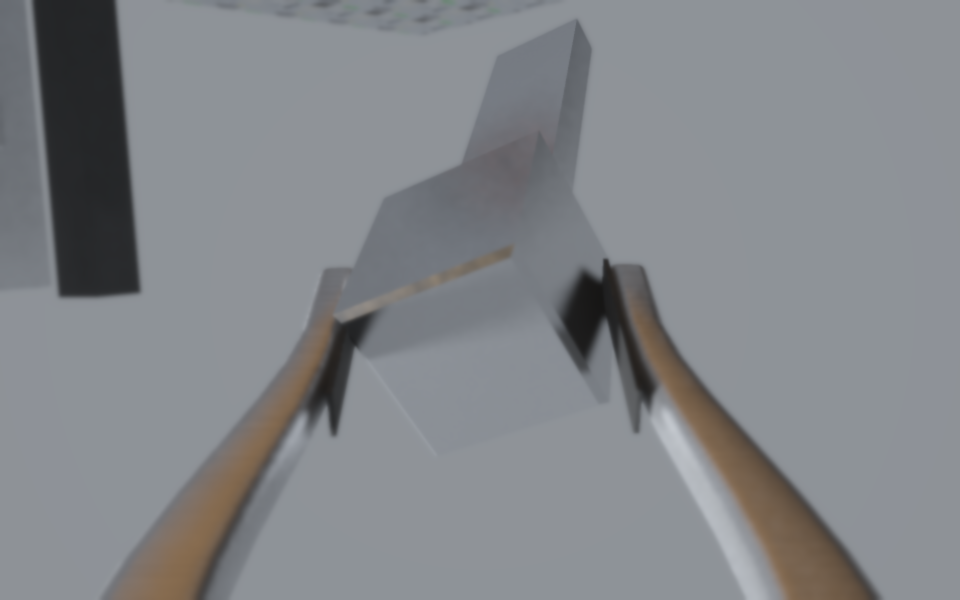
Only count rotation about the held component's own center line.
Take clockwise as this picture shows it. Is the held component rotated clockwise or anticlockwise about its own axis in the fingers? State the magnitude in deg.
Anticlockwise, 28 deg

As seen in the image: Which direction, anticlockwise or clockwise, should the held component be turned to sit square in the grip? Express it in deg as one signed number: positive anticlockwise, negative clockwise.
-28
